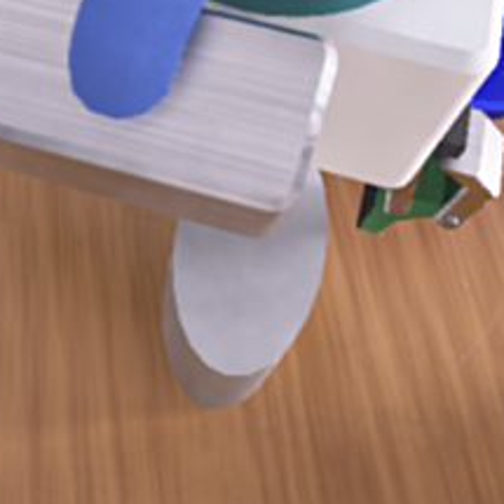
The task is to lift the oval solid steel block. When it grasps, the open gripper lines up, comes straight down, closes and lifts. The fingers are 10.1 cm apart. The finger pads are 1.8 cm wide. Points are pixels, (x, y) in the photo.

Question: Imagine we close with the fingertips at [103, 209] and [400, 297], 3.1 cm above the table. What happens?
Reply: It's held firmly, and lifts cleanly.
